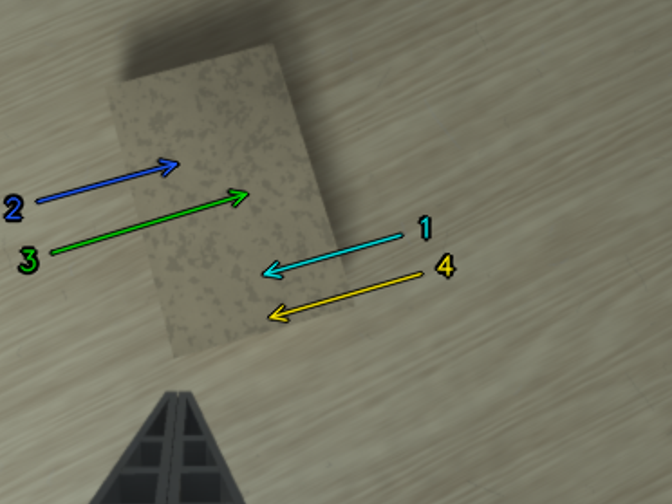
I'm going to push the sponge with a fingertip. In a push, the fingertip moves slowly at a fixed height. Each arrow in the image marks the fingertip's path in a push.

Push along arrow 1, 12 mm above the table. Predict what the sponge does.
It slides, and turns clockwise by about 25° (seen from above).
